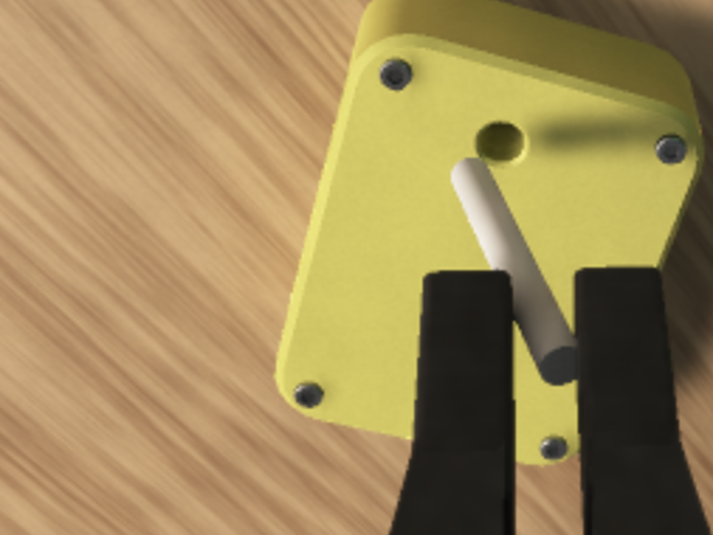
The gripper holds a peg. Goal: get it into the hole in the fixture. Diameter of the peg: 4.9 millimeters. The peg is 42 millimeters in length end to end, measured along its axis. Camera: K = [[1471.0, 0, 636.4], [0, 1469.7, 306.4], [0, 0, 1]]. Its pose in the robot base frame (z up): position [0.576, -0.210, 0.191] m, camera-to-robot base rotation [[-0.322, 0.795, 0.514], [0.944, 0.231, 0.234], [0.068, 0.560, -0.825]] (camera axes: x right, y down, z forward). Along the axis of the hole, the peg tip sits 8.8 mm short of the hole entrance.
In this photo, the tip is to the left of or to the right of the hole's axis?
left

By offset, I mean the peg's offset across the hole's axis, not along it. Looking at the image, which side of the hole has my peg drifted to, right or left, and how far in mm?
Left, 4 mm

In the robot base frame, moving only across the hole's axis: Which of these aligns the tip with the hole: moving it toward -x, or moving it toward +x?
-x

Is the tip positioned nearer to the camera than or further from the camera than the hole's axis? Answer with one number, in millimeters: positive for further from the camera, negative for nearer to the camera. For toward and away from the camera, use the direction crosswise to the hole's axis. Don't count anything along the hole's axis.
0

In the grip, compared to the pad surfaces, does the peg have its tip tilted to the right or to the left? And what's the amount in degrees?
left, 14.4°

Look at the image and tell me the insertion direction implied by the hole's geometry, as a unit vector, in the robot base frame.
[0.00, 0.00, -1.00]

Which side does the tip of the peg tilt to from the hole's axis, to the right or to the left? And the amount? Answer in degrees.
left, 14.4°

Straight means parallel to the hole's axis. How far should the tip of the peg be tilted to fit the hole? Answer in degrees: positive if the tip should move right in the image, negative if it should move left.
+14.4°

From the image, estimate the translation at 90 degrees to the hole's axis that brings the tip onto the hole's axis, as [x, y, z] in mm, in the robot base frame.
[-0.8, 3.8, 0.0]

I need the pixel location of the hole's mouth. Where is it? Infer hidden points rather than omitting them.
(502, 144)

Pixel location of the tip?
(470, 174)

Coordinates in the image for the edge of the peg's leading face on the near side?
(470, 157)

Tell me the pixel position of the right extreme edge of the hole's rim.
(524, 145)

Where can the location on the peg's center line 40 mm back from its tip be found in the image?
(556, 353)

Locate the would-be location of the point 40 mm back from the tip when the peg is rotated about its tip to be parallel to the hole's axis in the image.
(460, 363)

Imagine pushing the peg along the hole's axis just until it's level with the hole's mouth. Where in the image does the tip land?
(471, 141)

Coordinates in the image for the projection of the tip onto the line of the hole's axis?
(501, 177)

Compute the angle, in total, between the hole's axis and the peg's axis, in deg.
14.4°
